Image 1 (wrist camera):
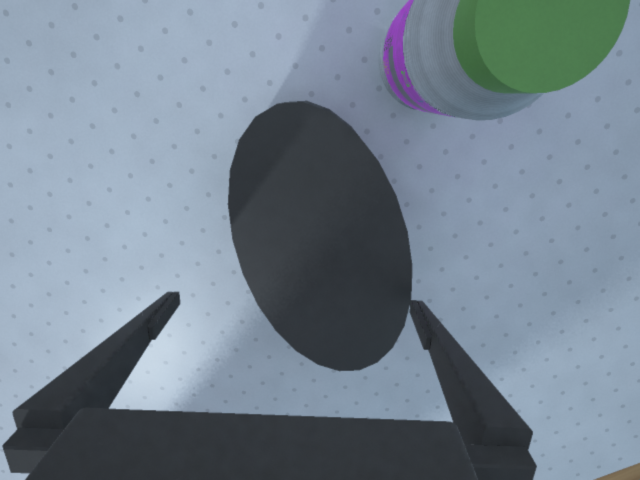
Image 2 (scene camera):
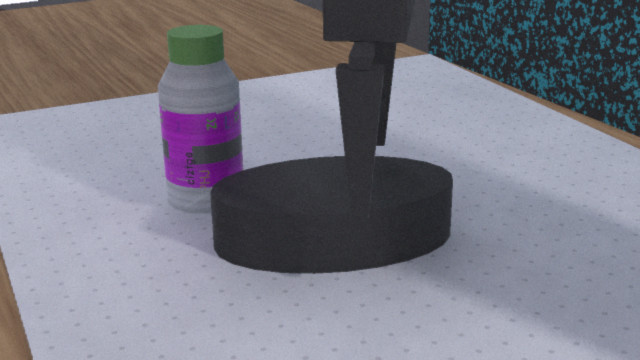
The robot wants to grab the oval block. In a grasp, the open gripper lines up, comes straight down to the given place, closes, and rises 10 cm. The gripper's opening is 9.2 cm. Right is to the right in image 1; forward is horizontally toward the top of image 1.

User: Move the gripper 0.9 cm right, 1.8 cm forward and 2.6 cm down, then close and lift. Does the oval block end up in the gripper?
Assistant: Yes

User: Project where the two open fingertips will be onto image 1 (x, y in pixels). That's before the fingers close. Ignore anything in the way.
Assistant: [216, 233] and [421, 240]
